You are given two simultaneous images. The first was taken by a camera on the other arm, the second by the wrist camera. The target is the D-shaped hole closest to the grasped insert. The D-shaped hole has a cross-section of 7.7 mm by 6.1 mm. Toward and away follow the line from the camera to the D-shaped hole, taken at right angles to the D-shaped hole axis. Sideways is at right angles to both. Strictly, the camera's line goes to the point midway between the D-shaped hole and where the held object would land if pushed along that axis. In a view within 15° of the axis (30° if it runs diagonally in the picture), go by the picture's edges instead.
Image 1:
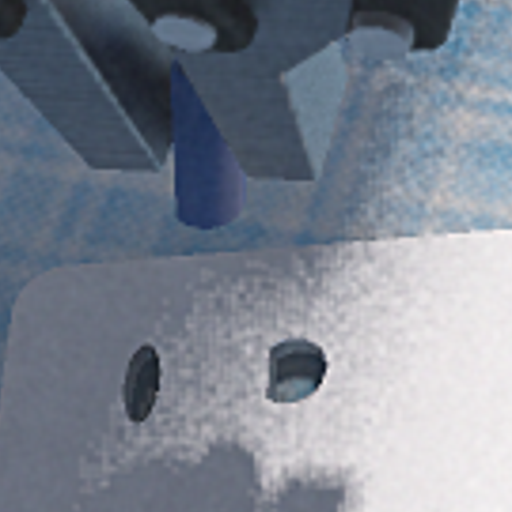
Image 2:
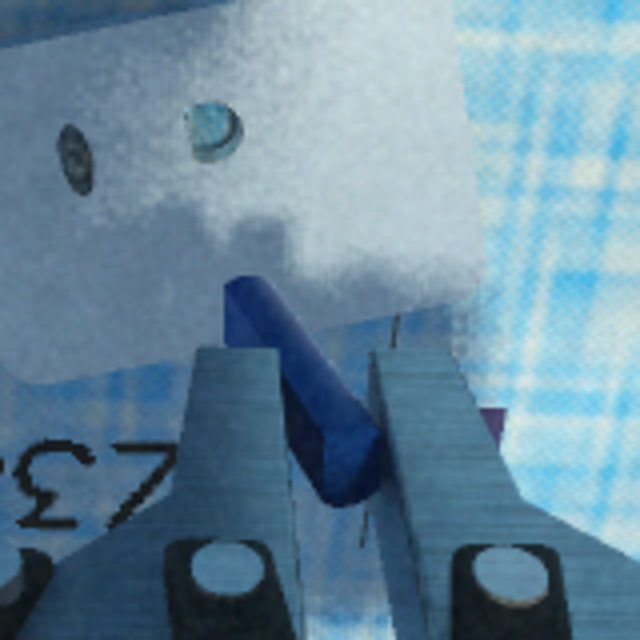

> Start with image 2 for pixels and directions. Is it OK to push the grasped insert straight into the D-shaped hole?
No. Swing the grasped insert's back end 12° to the left, pivoting on its tip. Turn it 12° anticlockwise, as seen from its back end. Then push it straight in.
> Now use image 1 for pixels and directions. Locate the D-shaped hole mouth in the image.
(290, 370)
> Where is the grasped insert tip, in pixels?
(207, 196)
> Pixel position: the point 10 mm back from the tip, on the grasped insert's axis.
(206, 139)
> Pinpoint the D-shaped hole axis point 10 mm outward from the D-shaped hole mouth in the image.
(271, 329)
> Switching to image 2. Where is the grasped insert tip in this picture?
(244, 310)
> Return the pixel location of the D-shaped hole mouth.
(209, 133)
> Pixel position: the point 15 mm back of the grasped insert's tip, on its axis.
(302, 396)
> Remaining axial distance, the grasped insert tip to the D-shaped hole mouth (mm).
38 mm
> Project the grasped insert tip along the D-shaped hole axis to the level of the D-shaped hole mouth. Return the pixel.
(208, 133)
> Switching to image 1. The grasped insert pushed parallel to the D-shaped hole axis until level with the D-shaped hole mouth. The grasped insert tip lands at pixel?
(289, 370)
